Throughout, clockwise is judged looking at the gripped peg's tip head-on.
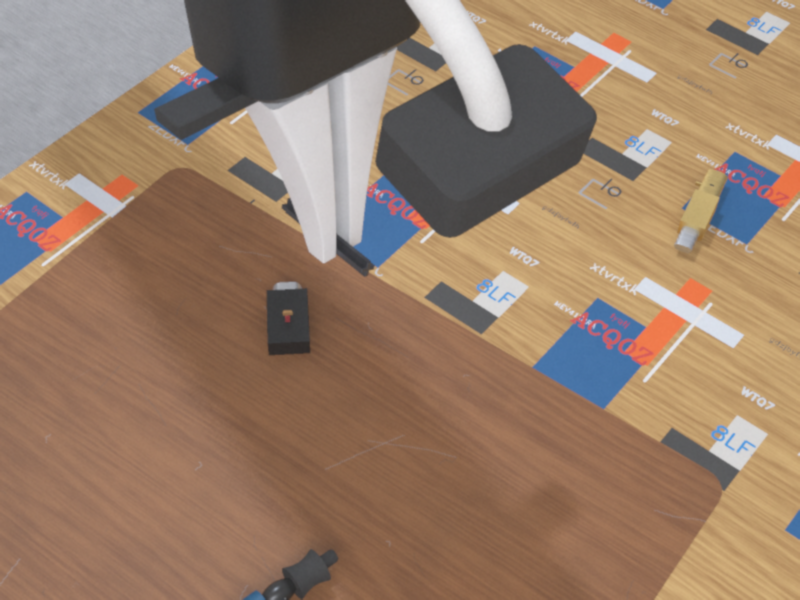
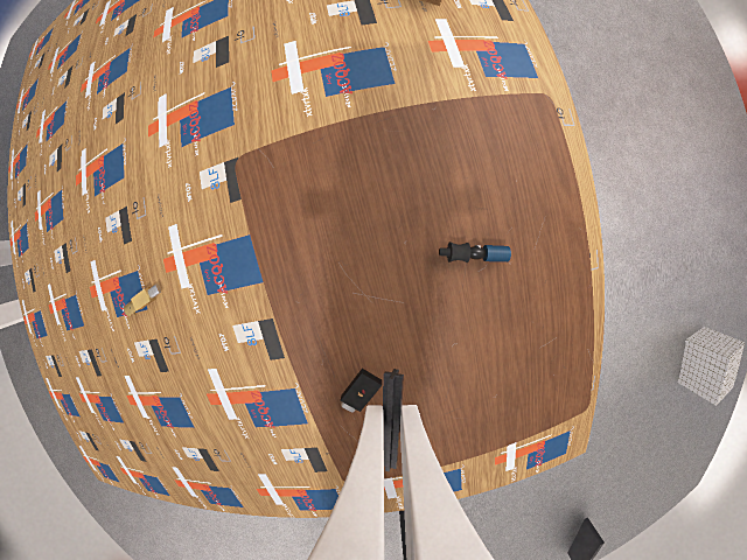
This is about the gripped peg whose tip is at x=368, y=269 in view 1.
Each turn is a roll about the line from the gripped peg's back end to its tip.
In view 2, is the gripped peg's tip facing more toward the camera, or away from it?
toward
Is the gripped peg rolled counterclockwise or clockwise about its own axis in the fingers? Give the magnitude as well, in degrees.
clockwise, 19°
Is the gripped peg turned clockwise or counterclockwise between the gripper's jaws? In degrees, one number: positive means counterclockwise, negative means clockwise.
-19
